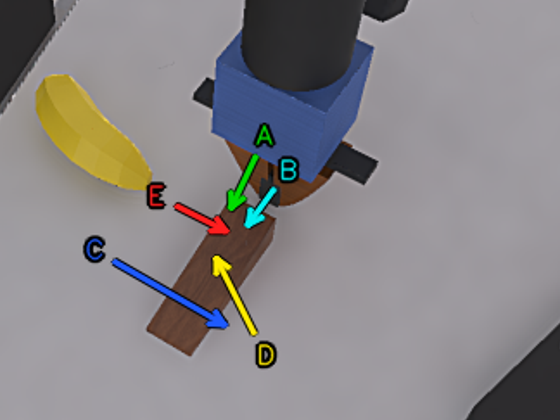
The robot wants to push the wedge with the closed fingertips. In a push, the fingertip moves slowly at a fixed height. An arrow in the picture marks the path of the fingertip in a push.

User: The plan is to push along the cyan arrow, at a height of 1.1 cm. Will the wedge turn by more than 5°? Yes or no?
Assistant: No
